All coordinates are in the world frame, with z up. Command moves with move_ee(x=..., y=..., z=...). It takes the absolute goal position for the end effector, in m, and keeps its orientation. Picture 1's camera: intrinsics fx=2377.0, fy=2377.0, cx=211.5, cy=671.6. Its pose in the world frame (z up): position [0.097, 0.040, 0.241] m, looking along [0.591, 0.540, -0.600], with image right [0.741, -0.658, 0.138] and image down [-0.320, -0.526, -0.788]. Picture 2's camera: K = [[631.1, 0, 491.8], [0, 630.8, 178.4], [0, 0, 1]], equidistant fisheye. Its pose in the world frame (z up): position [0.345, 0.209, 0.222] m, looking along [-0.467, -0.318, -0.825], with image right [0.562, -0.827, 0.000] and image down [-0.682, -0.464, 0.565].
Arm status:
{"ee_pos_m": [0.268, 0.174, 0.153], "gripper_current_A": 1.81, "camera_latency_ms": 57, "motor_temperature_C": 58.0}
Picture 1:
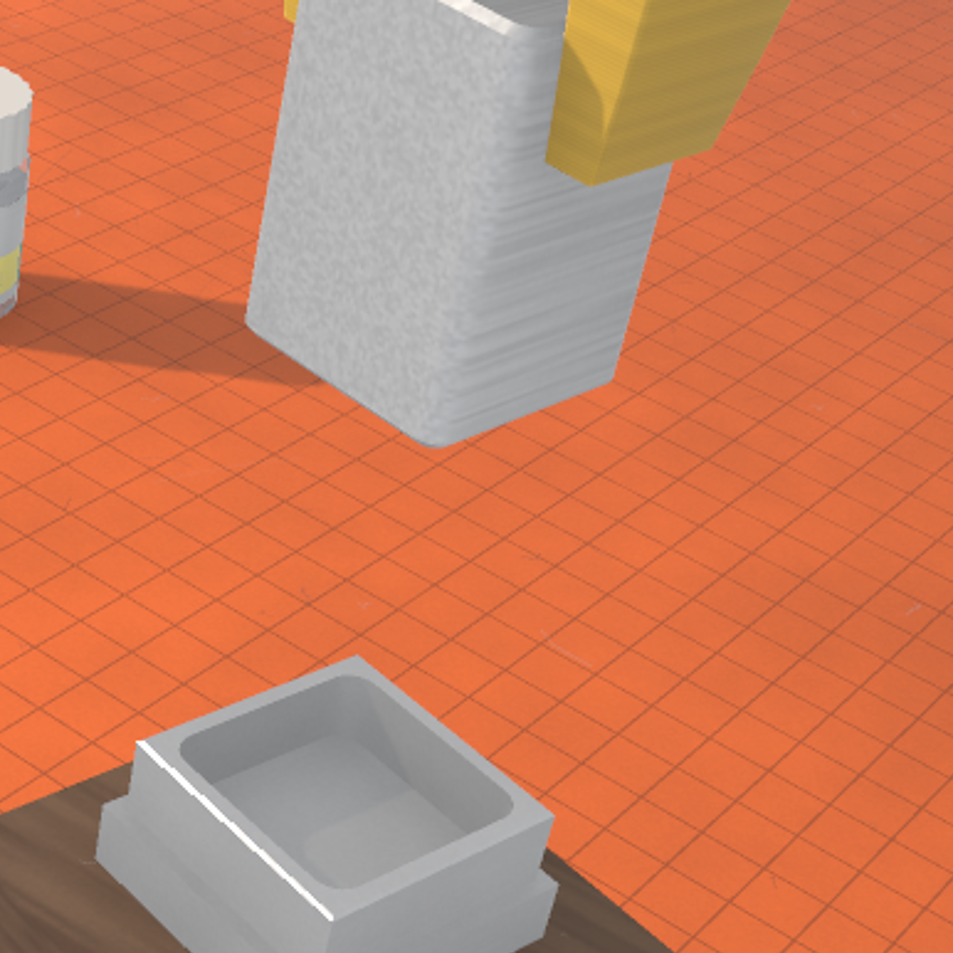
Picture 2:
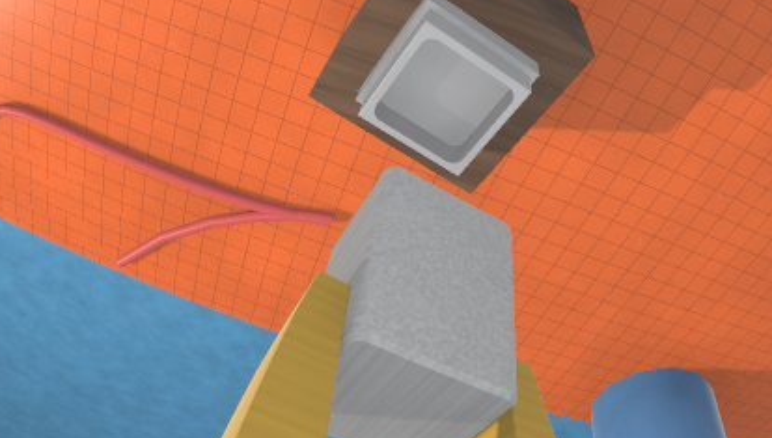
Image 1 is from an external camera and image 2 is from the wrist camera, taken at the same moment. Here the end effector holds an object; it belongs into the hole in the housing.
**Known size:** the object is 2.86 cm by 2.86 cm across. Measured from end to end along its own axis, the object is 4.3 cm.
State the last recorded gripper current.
1.81 A
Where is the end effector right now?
[0.268, 0.174, 0.153]
